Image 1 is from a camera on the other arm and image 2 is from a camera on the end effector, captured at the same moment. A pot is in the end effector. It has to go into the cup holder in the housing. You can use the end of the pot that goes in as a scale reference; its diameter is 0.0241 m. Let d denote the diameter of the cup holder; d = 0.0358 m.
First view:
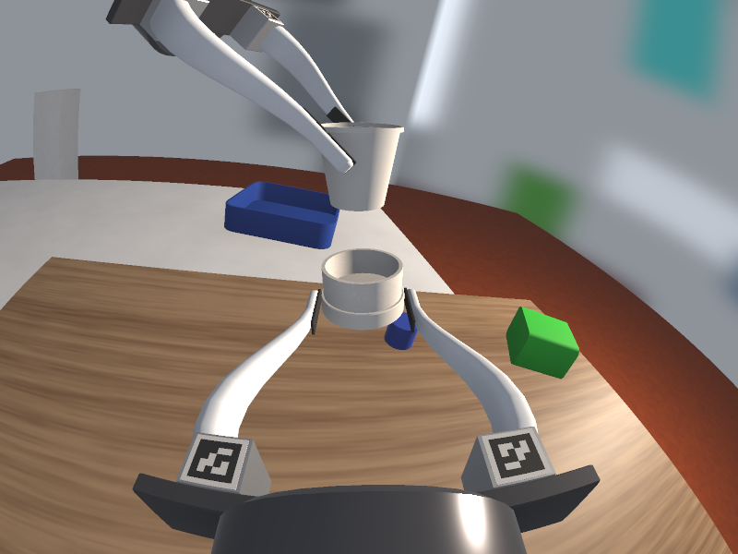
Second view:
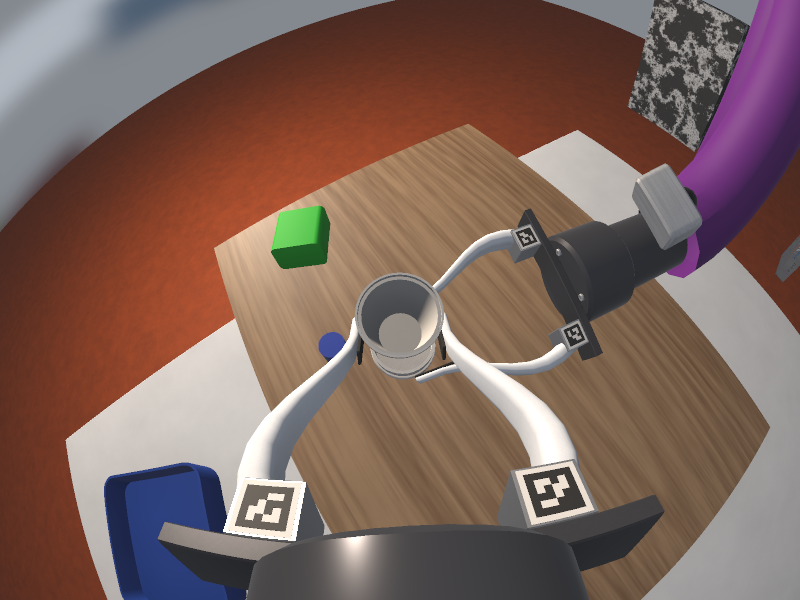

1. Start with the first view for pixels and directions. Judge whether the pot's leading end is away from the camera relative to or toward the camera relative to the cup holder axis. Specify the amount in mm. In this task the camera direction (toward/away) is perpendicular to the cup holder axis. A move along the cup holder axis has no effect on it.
away, 1.1 mm
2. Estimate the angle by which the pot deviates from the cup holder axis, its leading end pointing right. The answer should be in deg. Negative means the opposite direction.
-2
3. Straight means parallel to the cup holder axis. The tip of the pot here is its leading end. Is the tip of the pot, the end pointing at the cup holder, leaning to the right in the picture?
No
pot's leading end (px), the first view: (357,202)
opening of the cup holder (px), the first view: (362,264)
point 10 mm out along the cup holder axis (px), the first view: (361,245)
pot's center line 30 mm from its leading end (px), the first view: (358,136)
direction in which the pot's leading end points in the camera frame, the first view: [-0.03, 0.86, 0.50]
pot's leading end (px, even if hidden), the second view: (400,334)
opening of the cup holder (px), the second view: (402,341)
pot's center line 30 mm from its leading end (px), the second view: (399,317)
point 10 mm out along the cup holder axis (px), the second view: (402,337)
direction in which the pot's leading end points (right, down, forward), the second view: [0.01, 0.34, 0.94]
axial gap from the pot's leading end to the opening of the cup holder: 30.3 mm
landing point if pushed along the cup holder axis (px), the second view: (401,344)
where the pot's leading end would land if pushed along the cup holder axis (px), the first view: (358,263)
